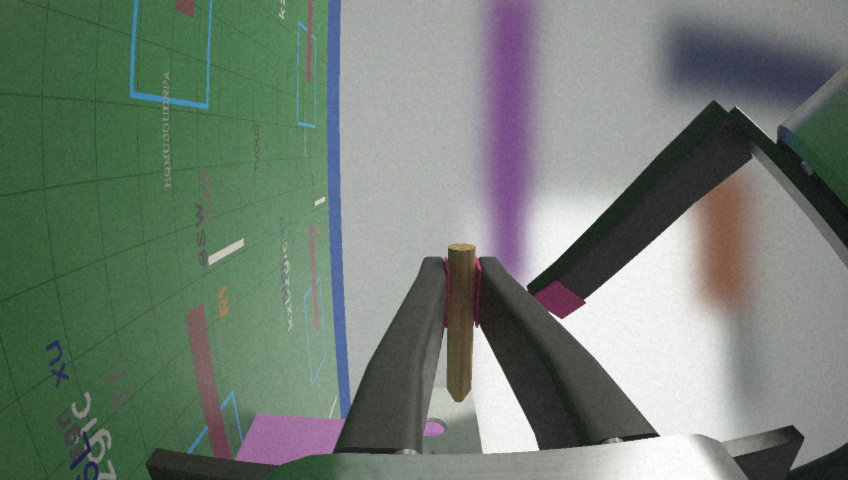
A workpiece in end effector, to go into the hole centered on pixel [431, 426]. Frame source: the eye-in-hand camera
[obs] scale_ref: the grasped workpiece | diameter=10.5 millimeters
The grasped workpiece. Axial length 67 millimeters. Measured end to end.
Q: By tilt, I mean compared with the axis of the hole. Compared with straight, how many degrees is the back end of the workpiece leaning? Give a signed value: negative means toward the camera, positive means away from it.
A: +3°

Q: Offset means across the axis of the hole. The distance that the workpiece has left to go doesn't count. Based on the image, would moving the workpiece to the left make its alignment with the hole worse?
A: No

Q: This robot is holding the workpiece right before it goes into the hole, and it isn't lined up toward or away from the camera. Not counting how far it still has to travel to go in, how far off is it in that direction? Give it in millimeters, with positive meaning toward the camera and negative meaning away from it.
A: -3 mm

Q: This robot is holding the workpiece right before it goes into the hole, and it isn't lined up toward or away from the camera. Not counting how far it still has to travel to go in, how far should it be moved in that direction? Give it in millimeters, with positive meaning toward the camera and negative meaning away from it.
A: +3 mm
